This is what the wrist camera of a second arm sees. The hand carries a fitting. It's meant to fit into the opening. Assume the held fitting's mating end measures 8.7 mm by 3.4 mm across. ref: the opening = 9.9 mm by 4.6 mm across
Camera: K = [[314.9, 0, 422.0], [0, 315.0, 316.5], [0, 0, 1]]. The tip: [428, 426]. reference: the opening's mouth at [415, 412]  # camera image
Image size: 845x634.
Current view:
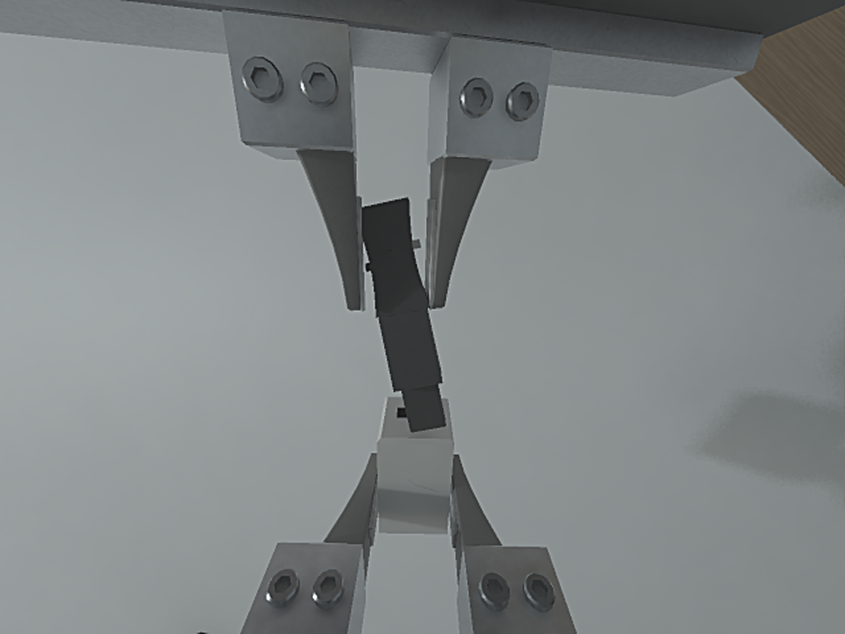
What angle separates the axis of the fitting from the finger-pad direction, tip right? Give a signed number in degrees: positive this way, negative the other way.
11

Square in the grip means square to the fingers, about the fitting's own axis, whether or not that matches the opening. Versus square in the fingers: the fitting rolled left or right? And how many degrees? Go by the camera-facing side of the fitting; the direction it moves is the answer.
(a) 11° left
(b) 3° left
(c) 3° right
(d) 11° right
a

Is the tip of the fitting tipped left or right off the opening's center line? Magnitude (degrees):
right, 13°

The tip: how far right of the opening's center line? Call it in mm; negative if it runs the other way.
3.5

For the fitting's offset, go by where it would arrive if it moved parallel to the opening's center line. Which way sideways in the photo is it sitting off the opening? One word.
right

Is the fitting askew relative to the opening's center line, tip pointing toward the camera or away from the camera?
toward

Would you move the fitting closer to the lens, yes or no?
No

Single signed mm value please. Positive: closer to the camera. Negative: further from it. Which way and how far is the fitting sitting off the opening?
8.6
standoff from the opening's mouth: 2.7 mm
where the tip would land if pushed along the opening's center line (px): [428, 435]
